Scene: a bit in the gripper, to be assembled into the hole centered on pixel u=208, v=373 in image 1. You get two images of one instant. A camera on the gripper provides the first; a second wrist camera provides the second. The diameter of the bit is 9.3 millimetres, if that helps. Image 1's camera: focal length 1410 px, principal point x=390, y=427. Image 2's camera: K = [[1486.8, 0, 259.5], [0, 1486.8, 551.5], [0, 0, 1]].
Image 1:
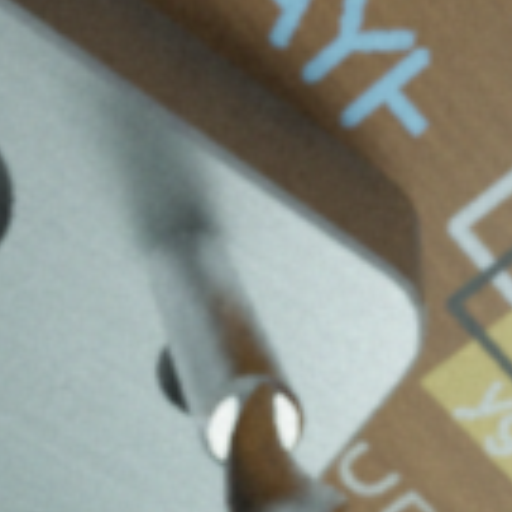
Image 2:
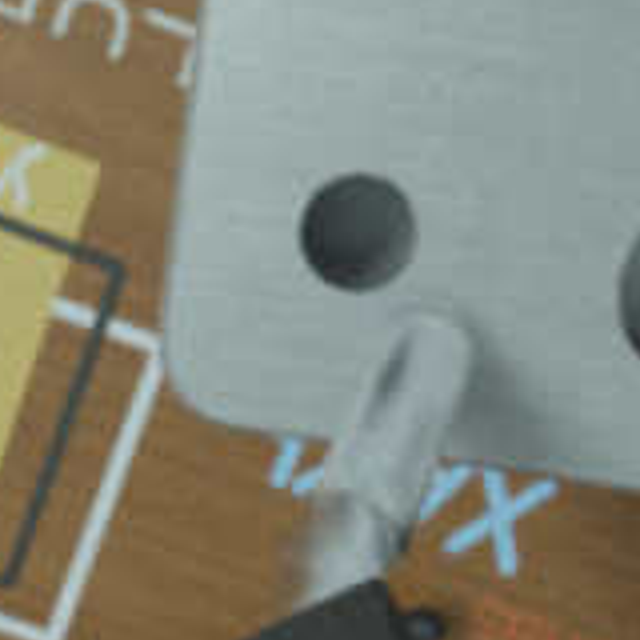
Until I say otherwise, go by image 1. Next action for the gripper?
Tilt the bit's rear end 14 degrees to the left and 6 degrees away from the viewer, pivoting on its leading end. Shift the bit 5 mm to the right and 13 mm away from the viewer. Then guide it straight in.
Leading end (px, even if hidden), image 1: x=188, y=268
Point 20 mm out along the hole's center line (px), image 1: x=186, y=463
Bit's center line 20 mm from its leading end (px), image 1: x=219, y=343
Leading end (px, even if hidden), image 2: x=429, y=354
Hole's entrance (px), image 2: x=358, y=233
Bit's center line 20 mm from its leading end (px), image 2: x=393, y=438
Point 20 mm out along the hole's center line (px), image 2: x=364, y=274
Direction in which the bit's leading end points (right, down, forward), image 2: [0.26, -0.49, 0.83]
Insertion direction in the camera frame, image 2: [0.03, -0.38, 0.93]
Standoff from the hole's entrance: 2 mm
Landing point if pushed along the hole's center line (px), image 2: x=427, y=348
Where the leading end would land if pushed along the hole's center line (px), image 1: x=191, y=260
